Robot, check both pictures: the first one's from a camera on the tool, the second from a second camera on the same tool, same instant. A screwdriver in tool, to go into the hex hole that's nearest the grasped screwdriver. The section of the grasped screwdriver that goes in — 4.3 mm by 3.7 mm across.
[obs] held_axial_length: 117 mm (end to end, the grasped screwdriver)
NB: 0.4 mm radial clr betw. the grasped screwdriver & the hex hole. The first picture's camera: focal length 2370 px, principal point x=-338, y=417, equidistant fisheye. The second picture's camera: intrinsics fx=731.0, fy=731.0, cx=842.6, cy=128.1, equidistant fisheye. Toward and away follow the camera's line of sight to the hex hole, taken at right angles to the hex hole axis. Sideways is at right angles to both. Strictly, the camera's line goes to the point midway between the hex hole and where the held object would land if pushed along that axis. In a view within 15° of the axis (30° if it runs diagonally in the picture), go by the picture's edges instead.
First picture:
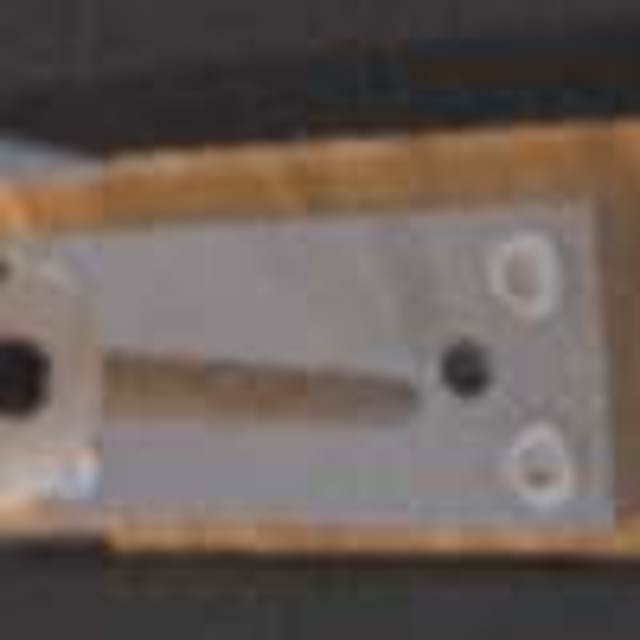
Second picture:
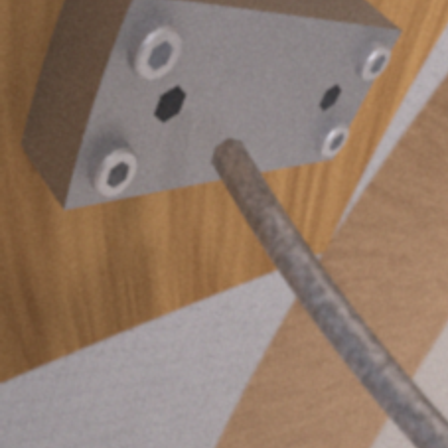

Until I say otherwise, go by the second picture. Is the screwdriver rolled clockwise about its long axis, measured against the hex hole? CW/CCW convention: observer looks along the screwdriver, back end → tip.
no
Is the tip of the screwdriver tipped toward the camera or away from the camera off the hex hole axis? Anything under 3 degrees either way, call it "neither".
neither
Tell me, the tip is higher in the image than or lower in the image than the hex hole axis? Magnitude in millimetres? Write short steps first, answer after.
Tip at x=225, y=149, hex hole at x=170, y=104
Gap along the axis ≈ 10.4 mm
Pushed straight in, it lands at x=176, y=95
Its miss has a component of 10.2 px up in the image
Scale that way ≈ 8.38 px/mm
Offset = 10.2 / 8.38 = 1.2 mm
=> higher, 1.2 mm
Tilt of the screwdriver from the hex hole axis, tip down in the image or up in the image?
up
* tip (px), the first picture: x=400, y=402
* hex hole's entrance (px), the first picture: x=465, y=369
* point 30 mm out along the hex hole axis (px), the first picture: x=268, y=423
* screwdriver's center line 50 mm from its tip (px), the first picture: x=80, y=384
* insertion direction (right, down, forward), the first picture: [0.73, -0.14, 0.67]
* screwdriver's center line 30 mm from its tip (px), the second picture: x=376, y=369
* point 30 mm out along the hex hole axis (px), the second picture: x=336, y=272
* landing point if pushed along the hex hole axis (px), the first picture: x=462, y=384
